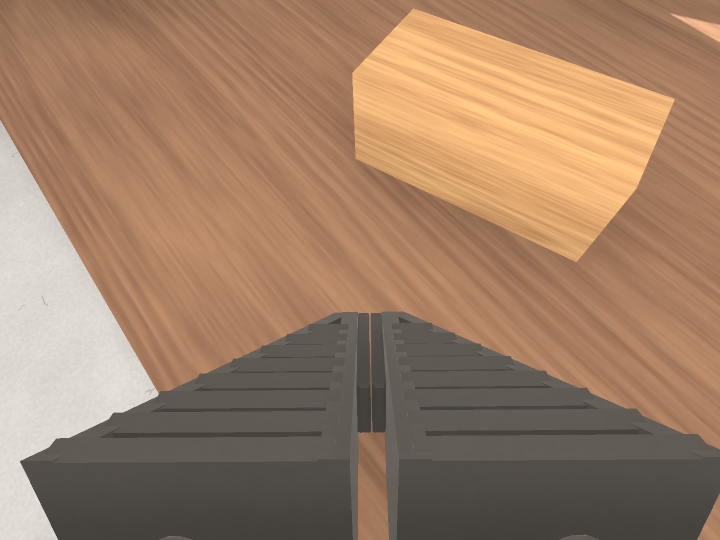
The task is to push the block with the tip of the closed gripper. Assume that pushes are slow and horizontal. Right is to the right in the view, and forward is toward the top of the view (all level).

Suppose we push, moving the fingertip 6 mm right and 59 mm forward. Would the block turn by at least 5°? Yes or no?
Yes

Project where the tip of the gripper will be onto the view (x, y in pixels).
[390, 116]
